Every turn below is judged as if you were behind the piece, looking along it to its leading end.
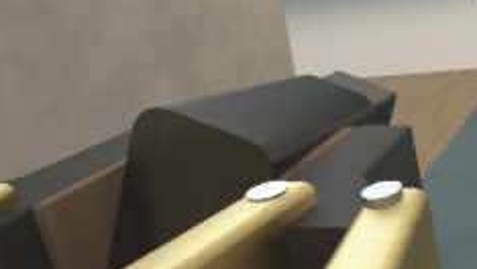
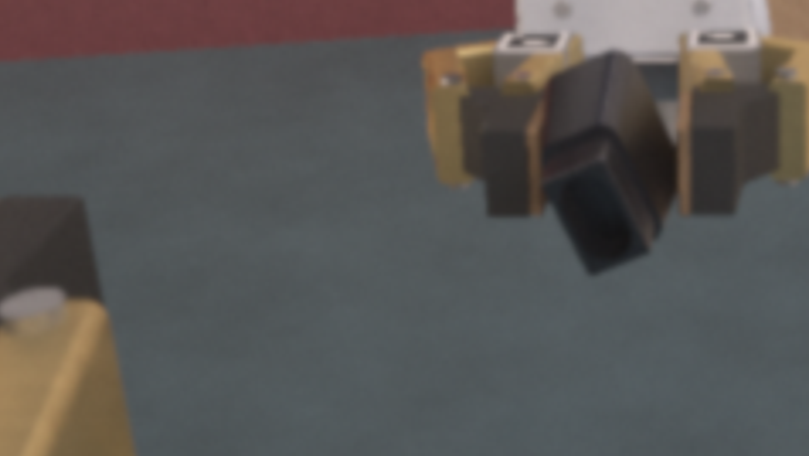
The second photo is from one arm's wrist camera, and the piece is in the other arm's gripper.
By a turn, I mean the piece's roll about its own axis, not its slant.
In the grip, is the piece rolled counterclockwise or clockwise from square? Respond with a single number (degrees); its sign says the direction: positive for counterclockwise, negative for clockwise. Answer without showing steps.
-23.0

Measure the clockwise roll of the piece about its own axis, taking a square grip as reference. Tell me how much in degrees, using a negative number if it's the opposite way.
+23.0
